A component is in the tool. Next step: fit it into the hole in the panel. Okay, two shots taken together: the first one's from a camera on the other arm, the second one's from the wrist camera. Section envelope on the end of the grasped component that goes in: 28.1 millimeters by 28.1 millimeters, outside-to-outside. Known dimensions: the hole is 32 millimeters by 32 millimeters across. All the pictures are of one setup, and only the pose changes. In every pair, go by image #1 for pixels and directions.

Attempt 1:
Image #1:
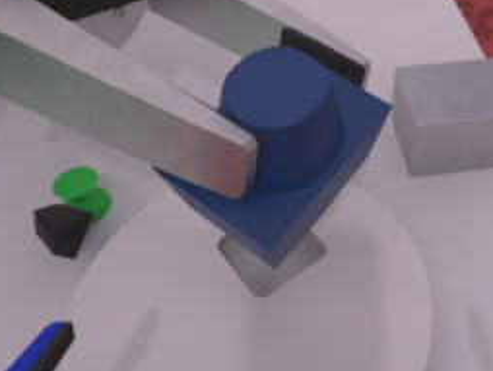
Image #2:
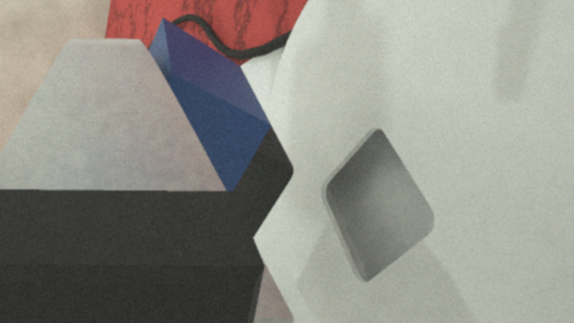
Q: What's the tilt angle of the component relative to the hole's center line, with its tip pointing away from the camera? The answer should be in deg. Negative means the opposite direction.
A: +10.6

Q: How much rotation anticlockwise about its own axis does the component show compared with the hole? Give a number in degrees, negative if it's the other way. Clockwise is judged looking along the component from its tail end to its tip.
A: +15.3

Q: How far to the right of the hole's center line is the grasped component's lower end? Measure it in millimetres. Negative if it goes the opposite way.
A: +6.1

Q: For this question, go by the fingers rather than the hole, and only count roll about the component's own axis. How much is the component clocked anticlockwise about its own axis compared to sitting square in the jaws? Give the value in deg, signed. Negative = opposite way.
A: +0.4
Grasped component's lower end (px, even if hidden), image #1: (283, 200)
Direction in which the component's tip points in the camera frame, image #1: [-0.07, 0.64, 0.77]

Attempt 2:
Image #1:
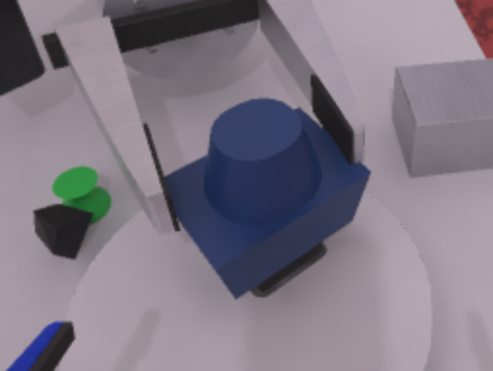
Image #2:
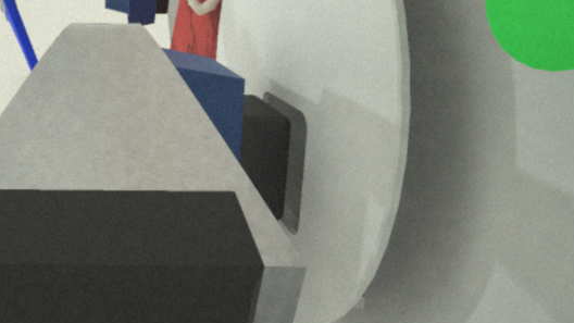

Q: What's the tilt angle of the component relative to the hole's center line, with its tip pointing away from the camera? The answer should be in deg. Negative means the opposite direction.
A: 0.0

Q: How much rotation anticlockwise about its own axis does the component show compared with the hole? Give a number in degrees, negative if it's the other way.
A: -0.6

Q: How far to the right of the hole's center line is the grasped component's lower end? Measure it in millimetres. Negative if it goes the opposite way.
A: +0.4

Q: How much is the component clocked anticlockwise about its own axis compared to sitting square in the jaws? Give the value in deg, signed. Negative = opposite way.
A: +13.4
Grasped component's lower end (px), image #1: (272, 247)
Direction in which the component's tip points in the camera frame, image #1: [-0.02, 0.77, 0.64]

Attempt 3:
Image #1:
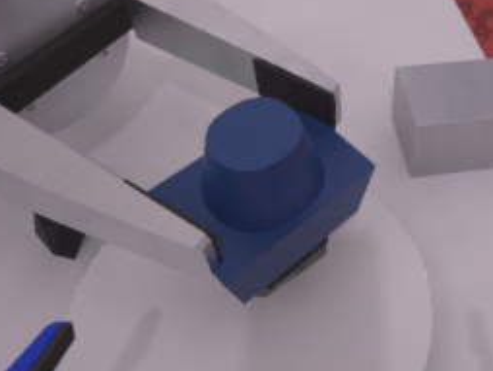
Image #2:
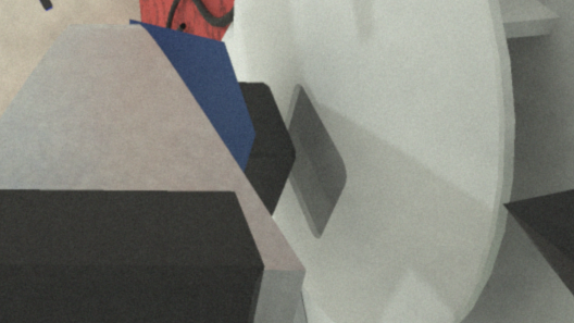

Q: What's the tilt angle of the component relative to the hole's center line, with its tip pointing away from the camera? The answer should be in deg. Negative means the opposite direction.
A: +5.6

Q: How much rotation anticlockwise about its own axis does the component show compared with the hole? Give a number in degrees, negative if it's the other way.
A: +2.8

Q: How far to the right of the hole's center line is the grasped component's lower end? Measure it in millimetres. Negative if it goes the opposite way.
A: +2.0

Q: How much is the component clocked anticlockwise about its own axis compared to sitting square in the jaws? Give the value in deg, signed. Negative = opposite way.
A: -15.4
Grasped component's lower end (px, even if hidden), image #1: (276, 240)
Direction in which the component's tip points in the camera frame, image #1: [-0.01, 0.69, 0.72]

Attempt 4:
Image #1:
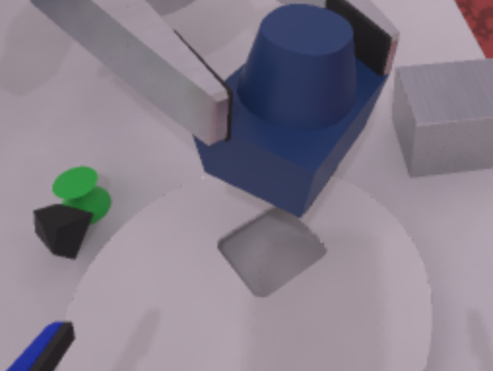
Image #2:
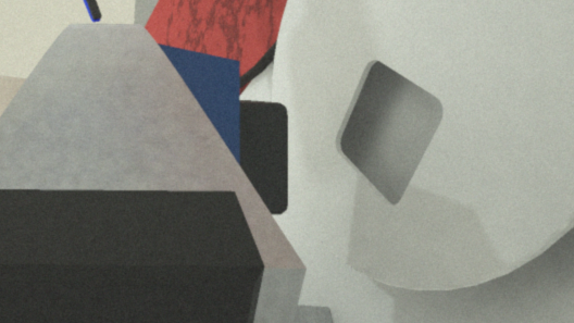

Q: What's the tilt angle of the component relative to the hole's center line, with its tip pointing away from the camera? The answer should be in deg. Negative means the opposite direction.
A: -1.1

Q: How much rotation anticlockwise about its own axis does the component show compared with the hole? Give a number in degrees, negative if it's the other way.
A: +25.4

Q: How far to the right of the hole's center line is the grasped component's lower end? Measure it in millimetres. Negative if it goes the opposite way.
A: +8.2

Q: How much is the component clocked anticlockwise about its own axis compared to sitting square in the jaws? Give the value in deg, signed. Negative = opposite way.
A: +25.4
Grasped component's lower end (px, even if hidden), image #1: (286, 175)
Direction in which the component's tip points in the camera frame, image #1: [-0.18, 0.79, 0.59]
